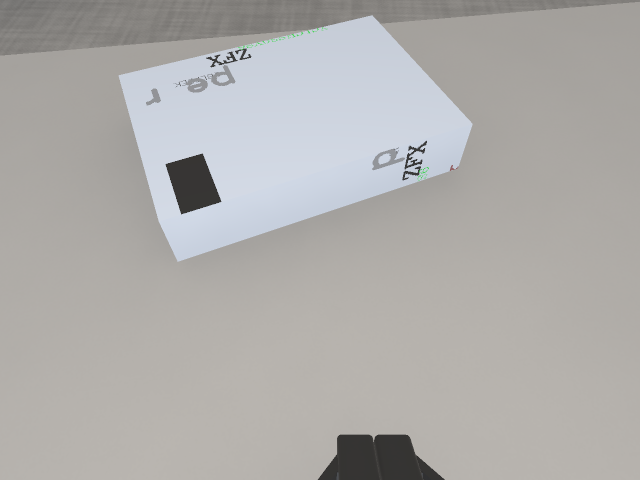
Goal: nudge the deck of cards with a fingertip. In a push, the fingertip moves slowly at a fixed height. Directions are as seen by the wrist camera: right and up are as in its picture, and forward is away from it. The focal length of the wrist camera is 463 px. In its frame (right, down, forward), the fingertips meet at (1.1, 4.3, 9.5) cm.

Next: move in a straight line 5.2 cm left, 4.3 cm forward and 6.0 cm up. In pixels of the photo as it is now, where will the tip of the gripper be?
(181, 184)

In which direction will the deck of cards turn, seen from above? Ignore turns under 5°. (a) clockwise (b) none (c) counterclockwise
a

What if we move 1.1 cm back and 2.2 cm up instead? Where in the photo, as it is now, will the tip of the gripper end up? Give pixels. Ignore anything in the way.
(380, 355)

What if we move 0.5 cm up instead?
(373, 427)
